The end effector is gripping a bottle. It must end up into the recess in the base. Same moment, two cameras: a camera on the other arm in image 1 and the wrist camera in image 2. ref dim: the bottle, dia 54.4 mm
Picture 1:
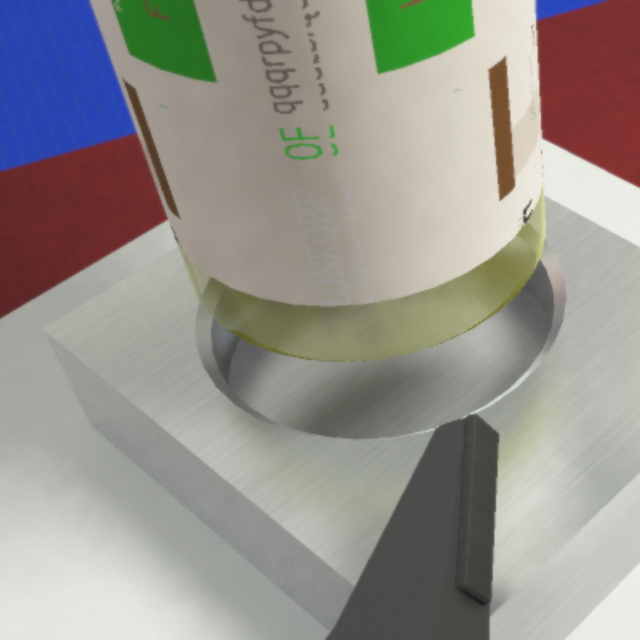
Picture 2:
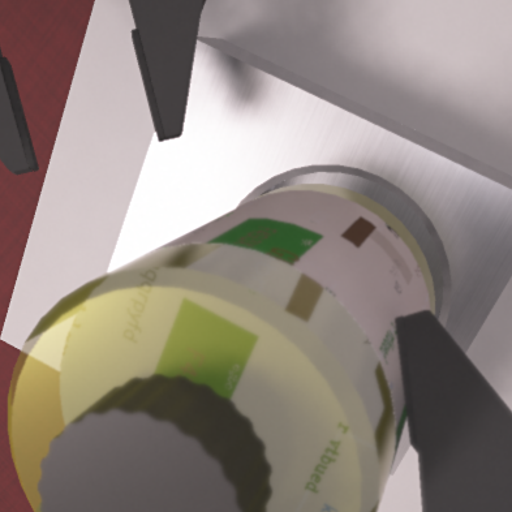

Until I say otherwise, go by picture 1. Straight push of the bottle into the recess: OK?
Yes. It's lined up and straight, so slide it straight in.
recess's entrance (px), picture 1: (382, 299)
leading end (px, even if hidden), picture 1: (370, 243)
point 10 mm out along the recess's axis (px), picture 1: (373, 252)
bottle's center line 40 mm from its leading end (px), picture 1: (324, 7)
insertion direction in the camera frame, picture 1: [0.01, 0.68, 0.74]
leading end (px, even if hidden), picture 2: (315, 302)
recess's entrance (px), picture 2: (325, 289)
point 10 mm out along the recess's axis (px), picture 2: (316, 300)
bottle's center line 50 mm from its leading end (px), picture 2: (250, 379)
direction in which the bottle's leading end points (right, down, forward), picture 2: [0.30, -0.33, 0.89]
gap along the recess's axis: 11.9 mm
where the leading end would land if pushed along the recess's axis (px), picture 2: (326, 289)
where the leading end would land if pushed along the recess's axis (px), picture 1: (381, 299)

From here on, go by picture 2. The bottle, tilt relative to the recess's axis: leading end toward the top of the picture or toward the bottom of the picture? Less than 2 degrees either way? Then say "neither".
neither
